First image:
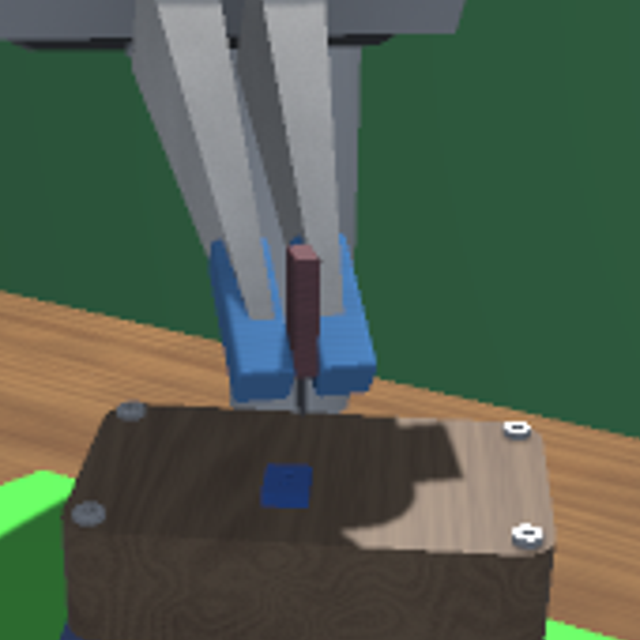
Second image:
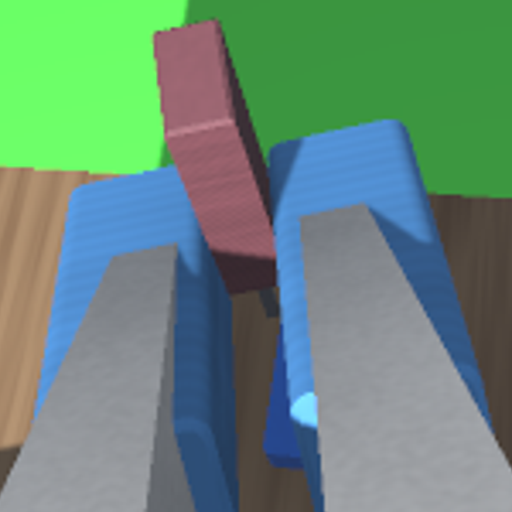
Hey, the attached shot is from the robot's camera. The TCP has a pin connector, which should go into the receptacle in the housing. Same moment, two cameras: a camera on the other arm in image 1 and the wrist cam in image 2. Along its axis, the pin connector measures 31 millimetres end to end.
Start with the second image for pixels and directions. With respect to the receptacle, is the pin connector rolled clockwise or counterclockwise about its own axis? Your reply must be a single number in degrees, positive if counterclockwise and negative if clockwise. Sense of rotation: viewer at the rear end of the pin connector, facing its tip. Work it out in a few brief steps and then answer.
Across its tip, its midline runs from (263, 291) to (276, 288)
Matched to the receptacle, that would run from (263, 289) to (276, 290)
So it's rolled about 17° counterclockwise
Answer: 17
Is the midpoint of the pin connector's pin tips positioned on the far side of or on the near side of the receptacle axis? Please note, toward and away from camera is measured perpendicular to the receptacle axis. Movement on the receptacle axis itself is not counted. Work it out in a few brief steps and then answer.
The second image: tip at (269, 289), receptacle at (324, 383)
The first image: tip at (300, 410), receptacle at (287, 479)
Let g be the gap along the axis, d the offset away from the second image's camera, and s the offset to the right in the second image
s ≈ -1.6 mm
In the second image it looks 7.8 mm out along the axis: 0.39 g + 0.92 d + 0.01 s = 7.8
In the first image it looks 13.0 mm out along the axis: 0.89 g - 0.43 d - 0.17 s = 13.0
Solving: g = 15.3 mm, d = 2.0 mm
Answer: Far side
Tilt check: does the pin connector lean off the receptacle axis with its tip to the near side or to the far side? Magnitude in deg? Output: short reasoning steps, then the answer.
If it were straight, the pin connector would be seen about 26° from end-on
It's seen about 26° from end-on
Its rear end leans 26 - 26 = 0°
Answer: 0°
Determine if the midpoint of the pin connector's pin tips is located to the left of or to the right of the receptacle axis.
Left
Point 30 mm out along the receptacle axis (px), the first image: (289, 335)
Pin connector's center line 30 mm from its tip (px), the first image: (303, 257)
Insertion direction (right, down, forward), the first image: [-0.04, 0.88, 0.48]
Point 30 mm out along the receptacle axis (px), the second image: (267, 215)
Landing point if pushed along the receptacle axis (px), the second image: (298, 368)
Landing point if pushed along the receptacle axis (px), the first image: (298, 482)
